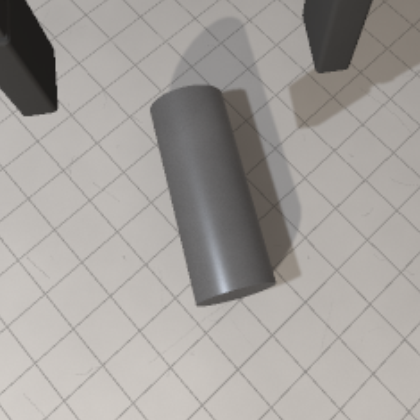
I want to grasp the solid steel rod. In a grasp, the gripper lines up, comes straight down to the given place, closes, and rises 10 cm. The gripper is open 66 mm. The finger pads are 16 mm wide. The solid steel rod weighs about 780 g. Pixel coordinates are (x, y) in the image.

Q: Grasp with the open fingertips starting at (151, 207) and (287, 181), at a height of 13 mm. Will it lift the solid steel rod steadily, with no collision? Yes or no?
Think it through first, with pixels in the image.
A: Way in: clear.
The fingers overlap it by 23 mm from their tips.
Width at the pads: 36 mm
Once gripped, the pads press on it head-on.
Weight: about 780 g
Center of mass: (210, 193), 0 mm horizontally from the middle of where it's gripped
The pads can hold that.
Answer: Yes
